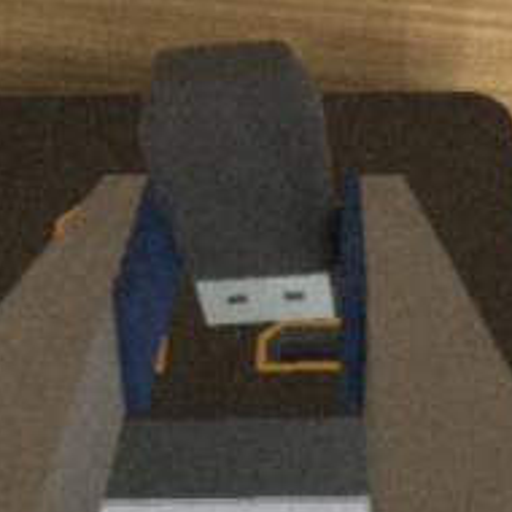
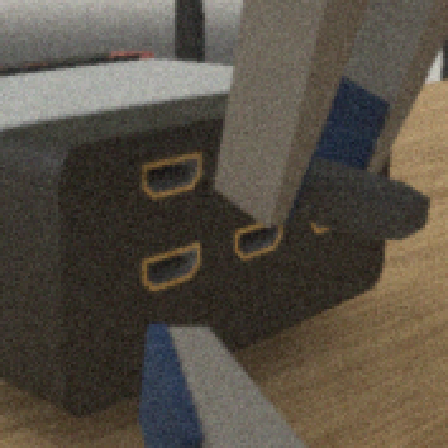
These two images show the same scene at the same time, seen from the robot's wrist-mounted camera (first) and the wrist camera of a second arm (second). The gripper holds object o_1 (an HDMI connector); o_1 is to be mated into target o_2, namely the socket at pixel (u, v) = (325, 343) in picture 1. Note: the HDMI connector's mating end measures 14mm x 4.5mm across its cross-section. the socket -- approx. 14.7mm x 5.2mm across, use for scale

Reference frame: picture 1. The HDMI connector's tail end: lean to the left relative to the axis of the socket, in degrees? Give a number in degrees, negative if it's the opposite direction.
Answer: 5.5
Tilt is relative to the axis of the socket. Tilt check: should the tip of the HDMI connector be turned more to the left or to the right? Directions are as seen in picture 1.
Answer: left
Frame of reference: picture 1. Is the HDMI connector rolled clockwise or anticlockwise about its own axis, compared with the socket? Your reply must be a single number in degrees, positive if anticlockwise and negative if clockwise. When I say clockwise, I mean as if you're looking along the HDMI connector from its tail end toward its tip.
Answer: -0.7
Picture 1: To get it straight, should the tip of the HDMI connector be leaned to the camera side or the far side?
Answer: Lean it 6.1° to the far side.
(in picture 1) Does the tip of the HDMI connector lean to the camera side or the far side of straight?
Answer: It leans to the camera side, by 6.1°.
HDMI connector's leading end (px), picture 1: x=271, y=305
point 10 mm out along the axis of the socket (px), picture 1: x=325, y=299
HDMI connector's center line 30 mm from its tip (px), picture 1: x=228, y=103
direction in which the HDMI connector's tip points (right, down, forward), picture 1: [0.10, 0.77, 0.63]
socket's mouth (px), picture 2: x=172, y=176
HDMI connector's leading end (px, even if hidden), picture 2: x=244, y=168
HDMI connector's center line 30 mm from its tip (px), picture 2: x=389, y=211
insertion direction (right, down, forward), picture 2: [-0.58, -0.20, 0.79]
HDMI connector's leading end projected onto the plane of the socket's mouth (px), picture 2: x=193, y=158
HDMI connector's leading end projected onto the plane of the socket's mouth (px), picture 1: x=275, y=362
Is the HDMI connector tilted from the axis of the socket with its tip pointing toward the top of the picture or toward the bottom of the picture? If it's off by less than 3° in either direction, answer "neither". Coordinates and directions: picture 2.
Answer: up
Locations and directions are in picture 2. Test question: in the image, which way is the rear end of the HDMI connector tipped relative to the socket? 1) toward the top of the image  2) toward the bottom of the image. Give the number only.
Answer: 2
